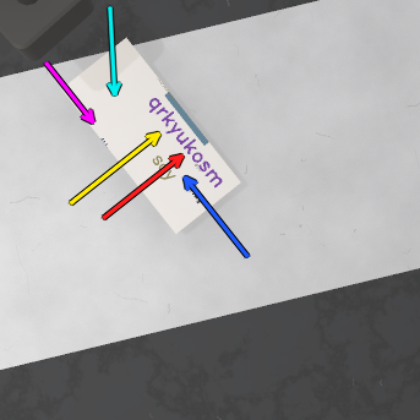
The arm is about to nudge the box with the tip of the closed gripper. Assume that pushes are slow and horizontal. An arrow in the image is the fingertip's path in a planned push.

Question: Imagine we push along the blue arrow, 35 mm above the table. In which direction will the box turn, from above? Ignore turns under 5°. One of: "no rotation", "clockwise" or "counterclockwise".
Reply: no rotation
